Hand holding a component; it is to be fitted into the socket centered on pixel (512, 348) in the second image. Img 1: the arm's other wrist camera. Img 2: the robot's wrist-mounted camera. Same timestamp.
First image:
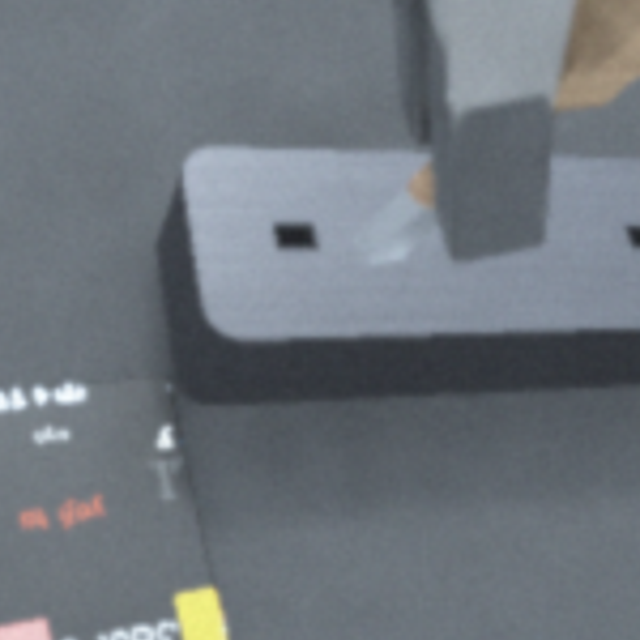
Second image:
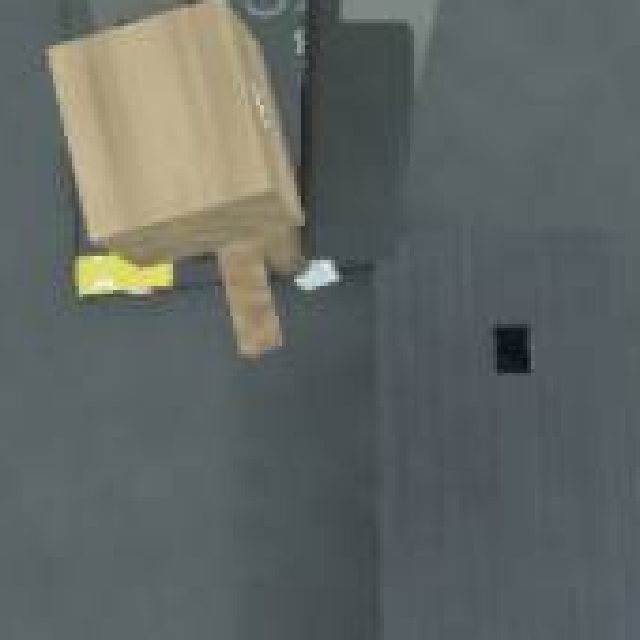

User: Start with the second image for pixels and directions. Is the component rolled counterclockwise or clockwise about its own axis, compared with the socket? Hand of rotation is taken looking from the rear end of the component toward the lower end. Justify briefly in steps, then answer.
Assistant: Across its lower end, its midline runs from [300, 266] to [332, 257]
Matched to the socket, that would run from [299, 263] to [332, 261]
So it's rolled about 13° counterclockwise
Final answer: counterclockwise
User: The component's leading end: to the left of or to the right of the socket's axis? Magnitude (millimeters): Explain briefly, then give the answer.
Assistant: Lower end at [316, 262], socket at [512, 348]
Gap along the axis ≈ 26.9 mm
Pushed straight in, it lands at [328, 334]
Its miss has a component of 183.4 px left
Scale that way ≈ 9.42 px/mm
Offset = 183.4 / 9.42 = 19.5 mm
Final answer: 19.5 mm left
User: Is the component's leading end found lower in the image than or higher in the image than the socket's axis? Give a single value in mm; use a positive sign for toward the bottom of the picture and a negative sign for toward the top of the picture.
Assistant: -2.0
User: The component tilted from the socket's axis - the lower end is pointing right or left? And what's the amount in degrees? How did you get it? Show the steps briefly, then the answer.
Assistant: Lower end at [316, 262]
50 mm back along its center line: [181, 140]
If it were straight, that would be at [278, 40]
The difference has a component of 97.8 px left
At about 15.43 px/mm, that's 97.8 / 15.43 = 6.3 mm
Its rear end leans asin(6.3 / 50) = 7° that way, so its lower end points right
Final answer: 7 deg right
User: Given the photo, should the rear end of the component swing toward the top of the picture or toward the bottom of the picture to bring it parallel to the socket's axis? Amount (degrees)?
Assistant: 7 deg up
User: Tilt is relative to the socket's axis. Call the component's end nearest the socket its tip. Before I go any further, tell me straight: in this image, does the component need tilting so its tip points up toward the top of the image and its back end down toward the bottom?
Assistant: No
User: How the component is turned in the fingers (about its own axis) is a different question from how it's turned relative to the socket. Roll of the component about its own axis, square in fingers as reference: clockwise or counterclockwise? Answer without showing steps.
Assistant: counterclockwise
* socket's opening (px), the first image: [296, 236]
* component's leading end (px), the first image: [377, 249]
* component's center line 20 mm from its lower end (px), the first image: [471, 158]
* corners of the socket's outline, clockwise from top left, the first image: [274, 223], [312, 223], [318, 248], [278, 248]
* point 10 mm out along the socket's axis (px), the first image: [318, 190]
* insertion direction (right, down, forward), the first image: [-0.35, 0.58, 0.73]
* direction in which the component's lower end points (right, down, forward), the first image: [-0.49, 0.47, 0.74]
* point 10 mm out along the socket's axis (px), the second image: [518, 324]
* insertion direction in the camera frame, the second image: [0.08, 0.31, 0.95]
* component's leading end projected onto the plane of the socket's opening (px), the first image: [307, 374]
